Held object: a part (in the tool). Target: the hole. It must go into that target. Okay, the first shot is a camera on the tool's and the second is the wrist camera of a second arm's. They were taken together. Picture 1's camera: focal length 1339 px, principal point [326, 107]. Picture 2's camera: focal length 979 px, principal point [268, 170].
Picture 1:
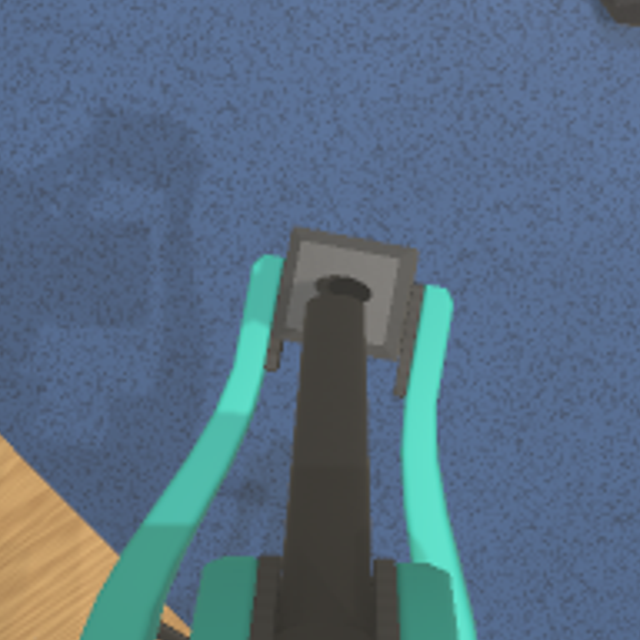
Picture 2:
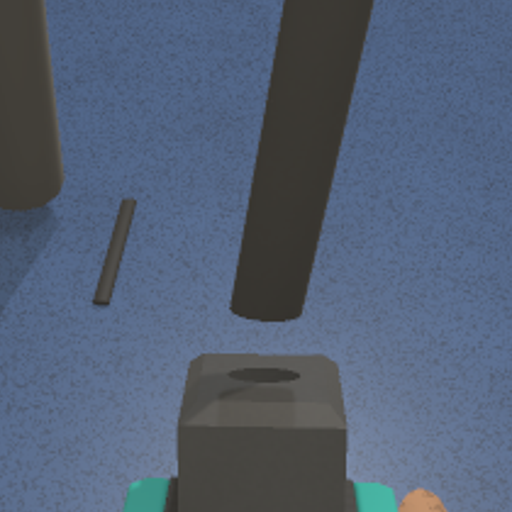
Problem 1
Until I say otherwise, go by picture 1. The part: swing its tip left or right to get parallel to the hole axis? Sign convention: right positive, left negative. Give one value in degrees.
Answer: 4
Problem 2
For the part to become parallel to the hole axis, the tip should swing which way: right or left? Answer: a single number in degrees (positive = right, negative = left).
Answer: 4
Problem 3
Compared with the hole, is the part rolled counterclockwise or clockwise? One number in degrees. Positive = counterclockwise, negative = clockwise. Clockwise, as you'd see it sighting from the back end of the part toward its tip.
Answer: 8
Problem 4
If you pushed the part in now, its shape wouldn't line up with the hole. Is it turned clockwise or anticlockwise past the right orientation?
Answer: It's turned anticlockwise past it.
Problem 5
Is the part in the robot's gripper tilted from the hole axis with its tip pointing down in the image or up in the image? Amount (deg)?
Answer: 21° up
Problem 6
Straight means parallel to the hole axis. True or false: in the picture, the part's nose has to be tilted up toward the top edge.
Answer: False
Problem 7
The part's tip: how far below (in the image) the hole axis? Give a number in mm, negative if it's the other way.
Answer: 2.3
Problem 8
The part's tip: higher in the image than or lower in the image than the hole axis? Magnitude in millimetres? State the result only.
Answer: 2.3 mm lower
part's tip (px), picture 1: [335, 306]
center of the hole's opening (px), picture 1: [343, 289]
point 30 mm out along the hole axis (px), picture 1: [322, 289]
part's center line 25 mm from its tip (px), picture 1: [332, 383]
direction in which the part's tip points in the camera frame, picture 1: [0.02, -0.22, 0.97]
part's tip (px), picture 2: [266, 310]
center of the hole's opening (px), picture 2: [264, 375]
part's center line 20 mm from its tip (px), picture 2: [296, 162]
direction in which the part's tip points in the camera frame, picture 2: [-0.15, 0.83, 0.54]
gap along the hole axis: 9.0 mm
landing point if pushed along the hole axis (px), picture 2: [264, 384]
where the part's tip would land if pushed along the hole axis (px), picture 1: [340, 306]
